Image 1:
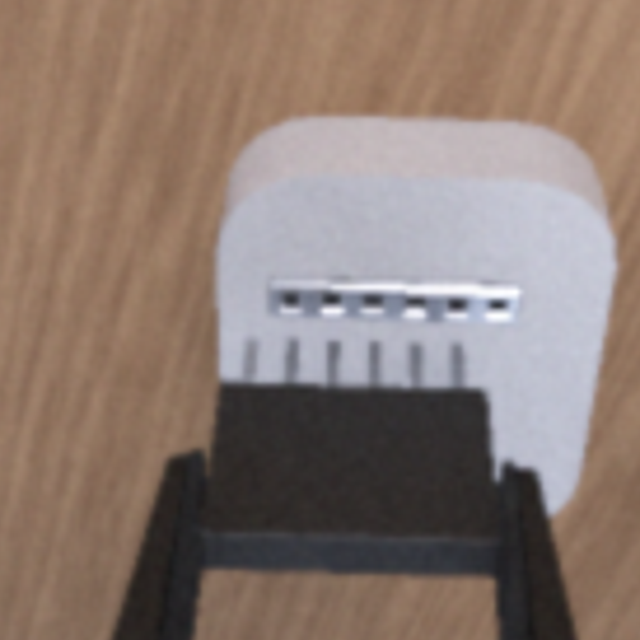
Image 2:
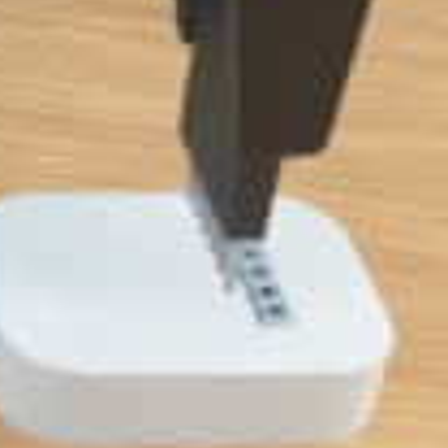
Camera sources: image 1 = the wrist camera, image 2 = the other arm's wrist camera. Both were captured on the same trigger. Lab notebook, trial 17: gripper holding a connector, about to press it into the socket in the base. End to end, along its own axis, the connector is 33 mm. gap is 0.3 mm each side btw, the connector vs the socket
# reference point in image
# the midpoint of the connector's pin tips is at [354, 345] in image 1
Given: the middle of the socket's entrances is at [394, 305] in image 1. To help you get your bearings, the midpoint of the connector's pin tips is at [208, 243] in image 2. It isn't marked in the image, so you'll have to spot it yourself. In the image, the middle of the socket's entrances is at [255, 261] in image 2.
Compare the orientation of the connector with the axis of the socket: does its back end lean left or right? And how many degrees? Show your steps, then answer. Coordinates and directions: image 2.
Leading end at [208, 243]
20 mm back along its center line: [230, 125]
If it were straight, that would be at [234, 125]
The difference has a component of 3.1 px left
At about 6.82 px/mm, that's 3.1 / 6.82 = 0.5 mm
Its back end leans asin(0.5 / 20) = 1° that way, so its leading end points right
=> left, 1°
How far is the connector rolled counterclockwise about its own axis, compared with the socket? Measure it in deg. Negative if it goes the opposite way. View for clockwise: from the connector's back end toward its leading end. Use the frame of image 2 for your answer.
0
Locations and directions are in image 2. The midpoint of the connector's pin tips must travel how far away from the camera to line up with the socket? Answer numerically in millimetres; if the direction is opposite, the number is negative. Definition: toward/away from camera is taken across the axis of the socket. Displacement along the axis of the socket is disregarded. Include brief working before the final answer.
Image 2: leading end at [208, 243], socket at [255, 261]
Image 1: leading end at [354, 345], socket at [394, 305]
Let g be the gap along the axis, d the offset away from image 2's camera, and s the offset to the right in image 2
s ≈ -7.7 mm
In image 2 it looks 1.2 mm out along the axis: 0.85 g + 0.52 d + 0.01 s = 1.2
In image 1 it looks -5.1 mm across the axis (right is positive): -0.91 d + 0.41 s = -5.1
Solving: g = 0.2 mm, d = 2.1 mm
=> -2.1
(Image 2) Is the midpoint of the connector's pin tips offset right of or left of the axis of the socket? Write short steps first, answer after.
Leading end at [208, 243], socket at [255, 261]
Gap along the axis ≈ 0.2 mm
Pushed straight in, it lands at [207, 244]
Its miss has a component of 49.8 px left
Scale that way ≈ 6.51 px/mm
Offset = 49.8 / 6.51 = 7.6 mm
=> left
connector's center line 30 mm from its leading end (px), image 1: [350, 531]
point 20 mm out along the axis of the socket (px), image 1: [396, 418]
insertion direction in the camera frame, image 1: [0.02, -0.58, 0.82]
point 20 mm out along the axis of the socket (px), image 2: [283, 143]
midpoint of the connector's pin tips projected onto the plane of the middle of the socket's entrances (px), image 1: [354, 344]
